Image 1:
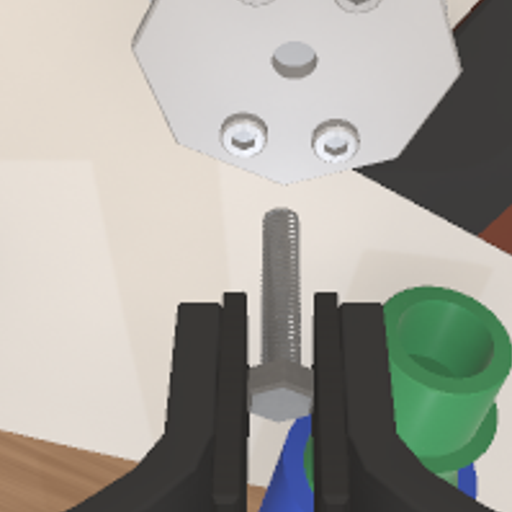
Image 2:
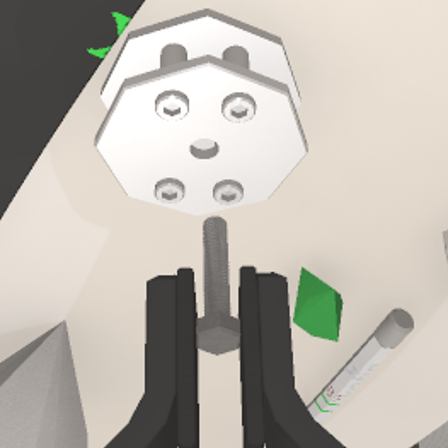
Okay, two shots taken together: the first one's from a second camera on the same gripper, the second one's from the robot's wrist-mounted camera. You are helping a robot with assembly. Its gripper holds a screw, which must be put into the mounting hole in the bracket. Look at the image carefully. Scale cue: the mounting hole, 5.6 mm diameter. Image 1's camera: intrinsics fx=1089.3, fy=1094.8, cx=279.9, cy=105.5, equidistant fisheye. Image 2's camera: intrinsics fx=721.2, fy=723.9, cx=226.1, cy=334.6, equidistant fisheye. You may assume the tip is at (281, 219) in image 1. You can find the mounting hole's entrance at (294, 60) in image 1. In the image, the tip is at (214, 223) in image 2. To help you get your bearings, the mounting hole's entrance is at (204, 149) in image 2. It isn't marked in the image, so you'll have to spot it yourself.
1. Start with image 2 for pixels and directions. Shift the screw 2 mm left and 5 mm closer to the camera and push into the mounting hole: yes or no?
No. That move goes the wrong way. Tilt the screw's rear end 5° farther from the camera, pivoting on its tip. Shift the screw 2 mm left and 5 mm farther from the camera. Then guide it straight in.

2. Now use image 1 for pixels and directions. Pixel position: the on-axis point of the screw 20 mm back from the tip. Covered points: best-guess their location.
(280, 375)

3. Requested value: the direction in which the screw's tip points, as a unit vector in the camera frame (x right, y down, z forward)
[0.00, -0.67, 0.74]

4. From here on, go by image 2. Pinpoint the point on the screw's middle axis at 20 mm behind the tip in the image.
(217, 323)

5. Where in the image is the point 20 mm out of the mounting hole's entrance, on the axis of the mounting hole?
(205, 232)

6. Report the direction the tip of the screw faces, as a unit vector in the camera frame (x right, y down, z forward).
[-0.03, -0.82, 0.57]

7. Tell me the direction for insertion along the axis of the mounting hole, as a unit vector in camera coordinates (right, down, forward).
[-0.03, -0.86, 0.50]

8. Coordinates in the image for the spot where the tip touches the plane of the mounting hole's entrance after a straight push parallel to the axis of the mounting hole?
(212, 129)

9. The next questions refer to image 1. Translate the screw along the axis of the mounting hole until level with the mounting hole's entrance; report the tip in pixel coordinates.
(281, 94)

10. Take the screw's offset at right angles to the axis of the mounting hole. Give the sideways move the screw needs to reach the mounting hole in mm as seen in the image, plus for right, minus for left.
+2 mm

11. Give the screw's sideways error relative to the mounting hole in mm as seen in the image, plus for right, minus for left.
-2 mm
